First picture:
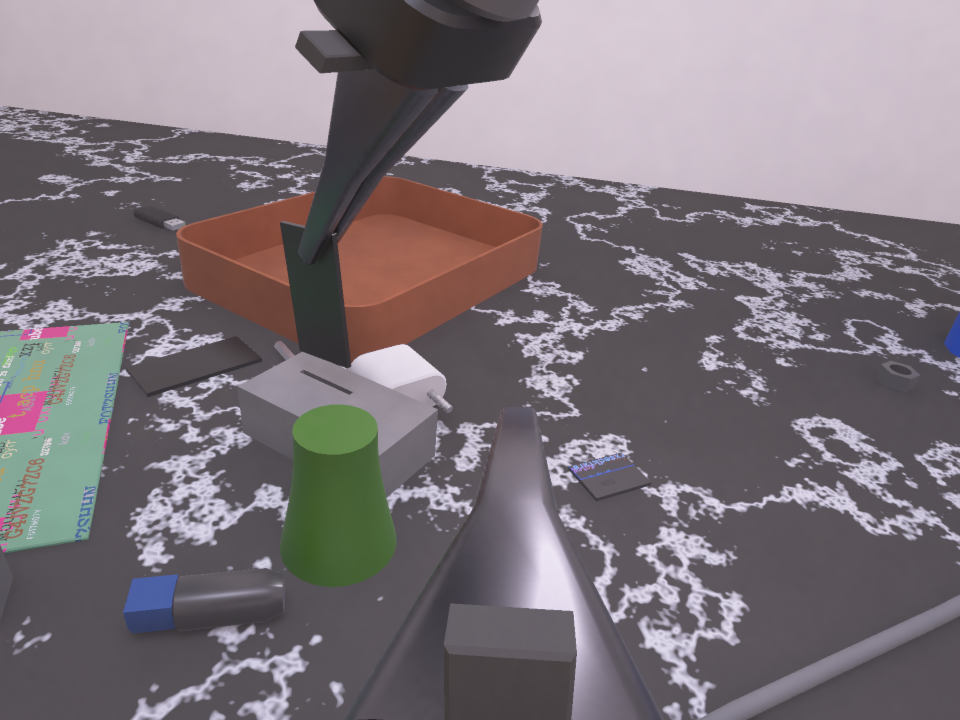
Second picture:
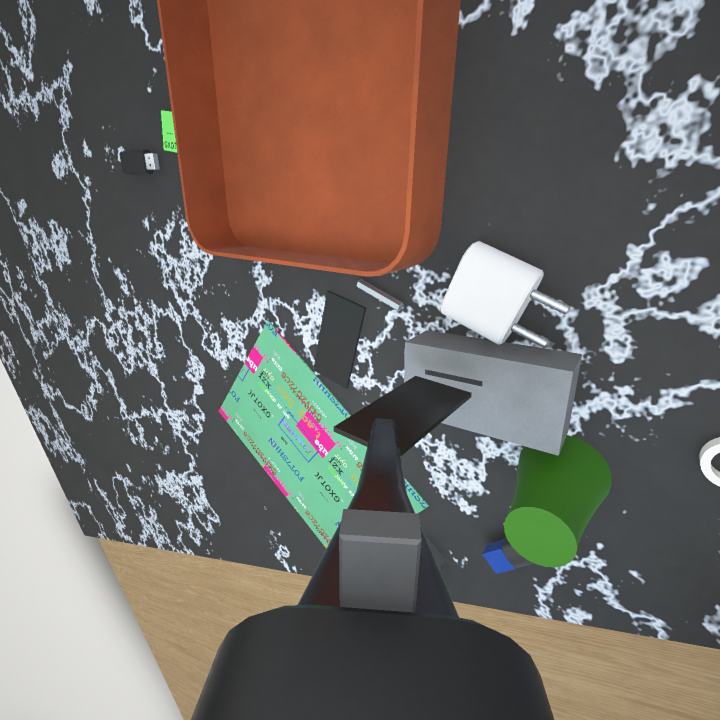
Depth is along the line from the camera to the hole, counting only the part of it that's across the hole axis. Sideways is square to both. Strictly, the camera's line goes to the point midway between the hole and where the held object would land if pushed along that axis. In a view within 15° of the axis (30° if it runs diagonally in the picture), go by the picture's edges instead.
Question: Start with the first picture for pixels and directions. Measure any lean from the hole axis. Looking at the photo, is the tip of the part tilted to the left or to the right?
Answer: To the right.
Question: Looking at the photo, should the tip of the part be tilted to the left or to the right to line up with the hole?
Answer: To the left.
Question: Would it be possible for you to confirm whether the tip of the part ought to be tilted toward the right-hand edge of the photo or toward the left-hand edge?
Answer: It ought to be tilted toward the left-hand edge.
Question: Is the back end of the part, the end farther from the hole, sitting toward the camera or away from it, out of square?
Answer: Away from it
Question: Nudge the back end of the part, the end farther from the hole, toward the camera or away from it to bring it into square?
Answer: Toward the camera
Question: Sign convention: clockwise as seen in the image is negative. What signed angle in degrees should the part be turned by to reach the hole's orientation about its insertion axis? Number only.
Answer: 2
